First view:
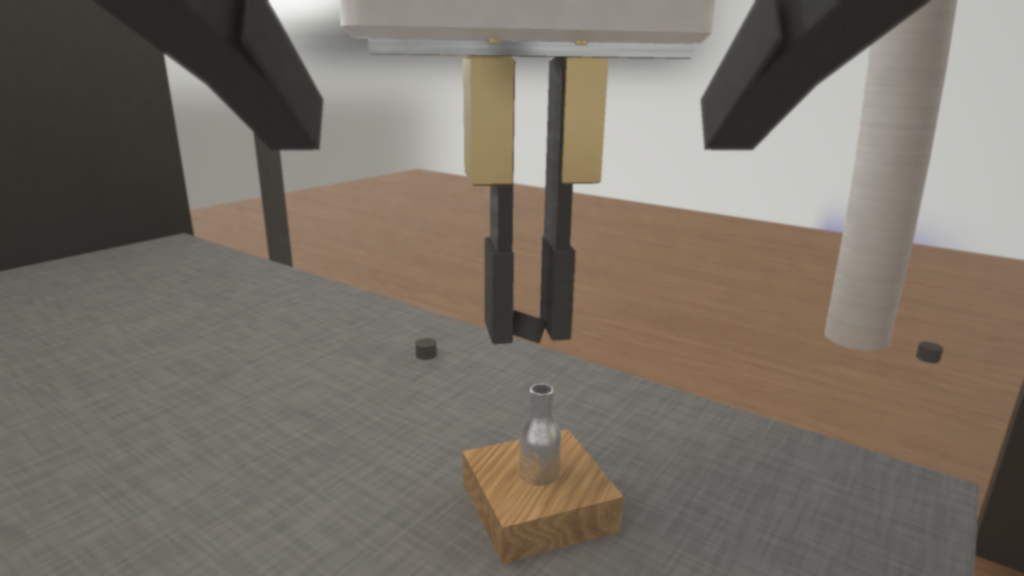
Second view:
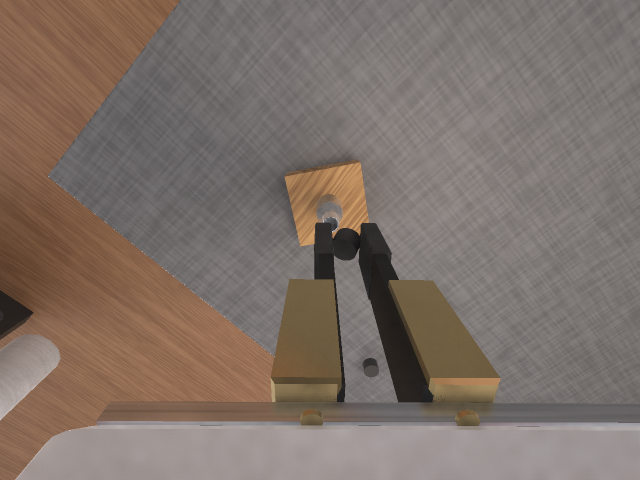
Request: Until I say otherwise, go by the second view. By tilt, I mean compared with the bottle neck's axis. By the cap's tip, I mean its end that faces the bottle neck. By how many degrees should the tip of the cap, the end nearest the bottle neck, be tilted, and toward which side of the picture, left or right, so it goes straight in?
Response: 24.5° to the left
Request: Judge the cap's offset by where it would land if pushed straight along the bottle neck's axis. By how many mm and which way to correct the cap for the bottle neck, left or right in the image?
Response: 9.7 mm left
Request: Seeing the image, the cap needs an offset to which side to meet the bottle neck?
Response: The left
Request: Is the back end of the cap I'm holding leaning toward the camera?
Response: No.
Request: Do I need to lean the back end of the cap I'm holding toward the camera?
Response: Yes.
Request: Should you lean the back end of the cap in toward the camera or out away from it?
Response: toward
